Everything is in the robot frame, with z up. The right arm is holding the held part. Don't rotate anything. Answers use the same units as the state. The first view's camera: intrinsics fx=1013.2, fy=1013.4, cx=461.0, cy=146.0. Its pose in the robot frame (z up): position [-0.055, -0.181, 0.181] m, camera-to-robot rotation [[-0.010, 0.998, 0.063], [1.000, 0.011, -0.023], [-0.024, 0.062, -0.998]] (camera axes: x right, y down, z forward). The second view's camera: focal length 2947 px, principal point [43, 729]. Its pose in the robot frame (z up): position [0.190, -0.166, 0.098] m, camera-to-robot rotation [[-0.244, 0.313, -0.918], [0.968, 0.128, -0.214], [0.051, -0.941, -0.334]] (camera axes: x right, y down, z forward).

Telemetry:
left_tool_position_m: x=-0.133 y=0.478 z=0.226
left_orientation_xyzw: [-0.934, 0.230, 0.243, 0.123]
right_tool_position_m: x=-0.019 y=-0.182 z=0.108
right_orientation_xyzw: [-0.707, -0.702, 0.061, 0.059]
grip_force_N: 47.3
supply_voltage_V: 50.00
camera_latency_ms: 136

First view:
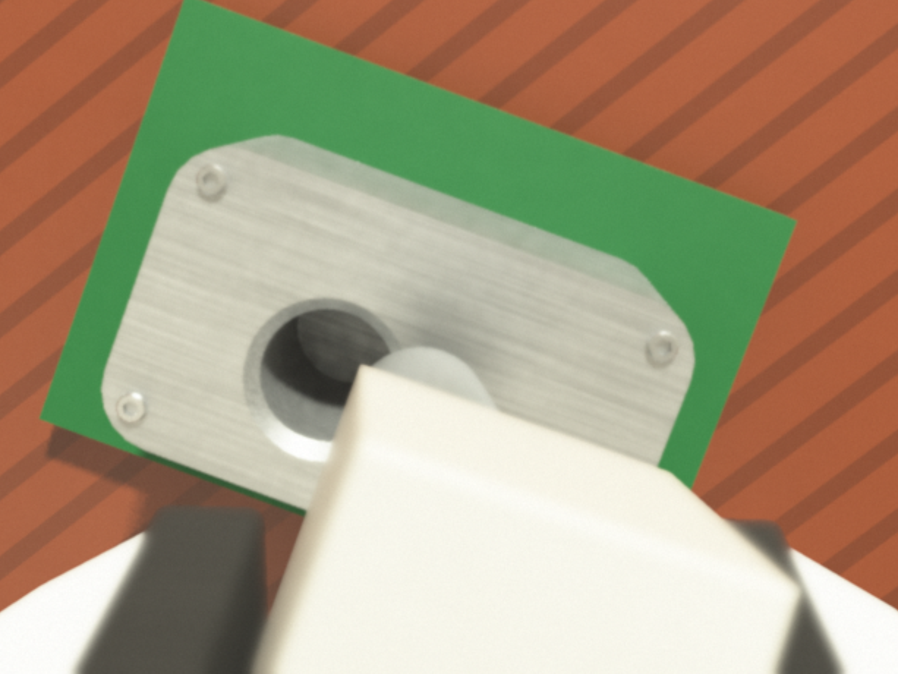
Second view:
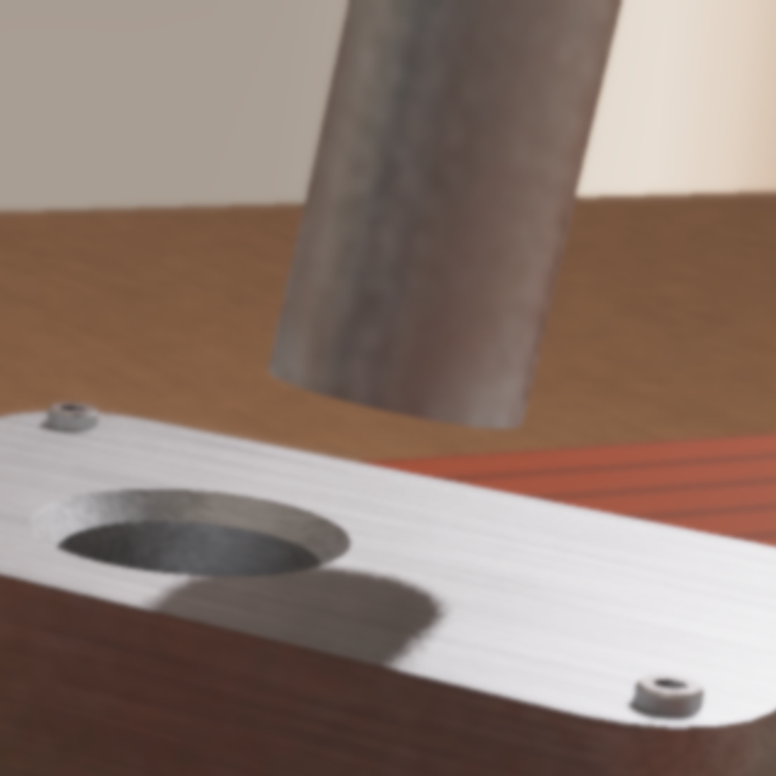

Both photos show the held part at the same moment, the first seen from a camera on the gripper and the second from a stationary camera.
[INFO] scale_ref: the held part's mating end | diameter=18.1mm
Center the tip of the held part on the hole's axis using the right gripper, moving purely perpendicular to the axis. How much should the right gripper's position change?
x=-0.001 y=-0.014 z=0.000
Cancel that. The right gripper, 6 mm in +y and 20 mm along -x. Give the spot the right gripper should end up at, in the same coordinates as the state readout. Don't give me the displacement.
x=-0.039 y=-0.176 z=0.108
